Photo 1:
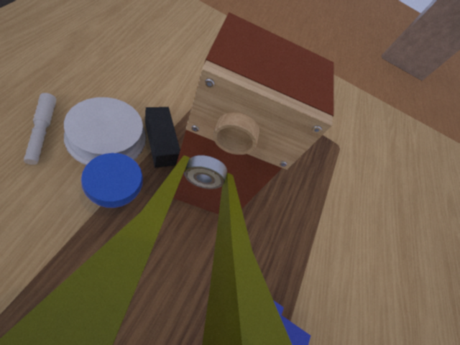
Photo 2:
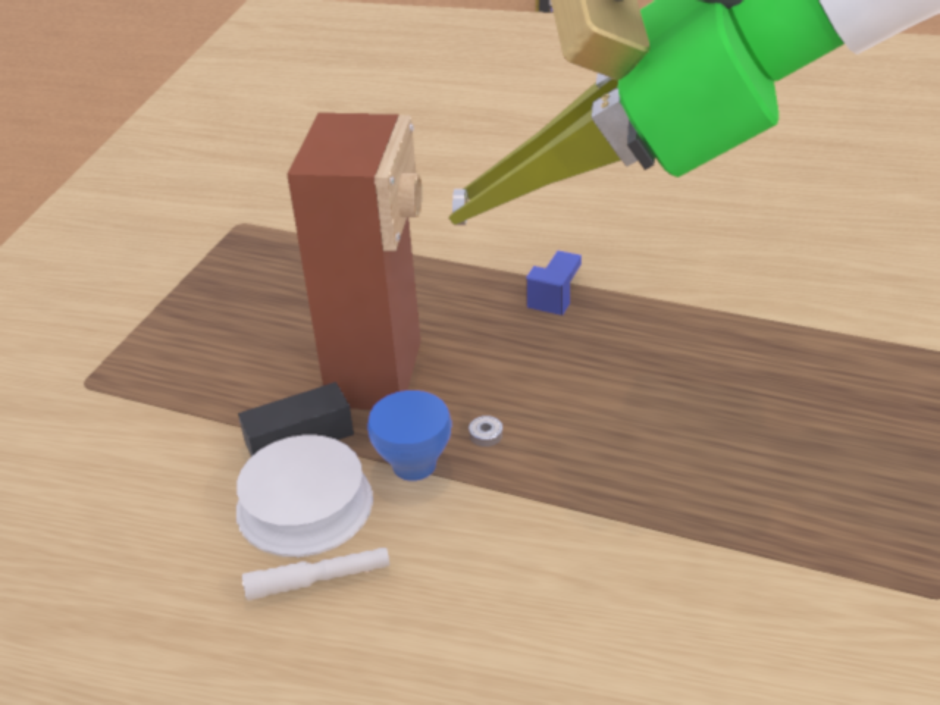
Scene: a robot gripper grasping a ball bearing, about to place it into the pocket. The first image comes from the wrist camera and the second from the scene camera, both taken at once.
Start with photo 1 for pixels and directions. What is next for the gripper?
Tilt the ball bearing's tail end 3° left, pivoting on its leading end. Shift the ball bearing 0.010 m right. Then slide it straight in.
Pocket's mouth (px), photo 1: (234, 140)
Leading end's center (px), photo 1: (207, 167)
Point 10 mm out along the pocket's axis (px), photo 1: (230, 154)
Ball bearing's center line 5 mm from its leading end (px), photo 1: (204, 176)
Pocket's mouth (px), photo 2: (418, 195)
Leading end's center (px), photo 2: (454, 207)
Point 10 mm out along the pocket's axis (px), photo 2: (435, 196)
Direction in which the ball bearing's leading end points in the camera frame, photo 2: [-1.00, -0.02, 0.10]
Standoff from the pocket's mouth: 0.023 m
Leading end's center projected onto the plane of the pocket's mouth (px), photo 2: (415, 206)
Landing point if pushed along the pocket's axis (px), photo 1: (218, 135)
